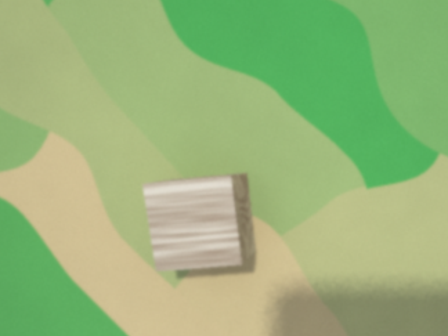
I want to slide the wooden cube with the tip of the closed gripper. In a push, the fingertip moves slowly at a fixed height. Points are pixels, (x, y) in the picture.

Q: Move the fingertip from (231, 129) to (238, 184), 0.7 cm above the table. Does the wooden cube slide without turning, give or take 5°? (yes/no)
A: no
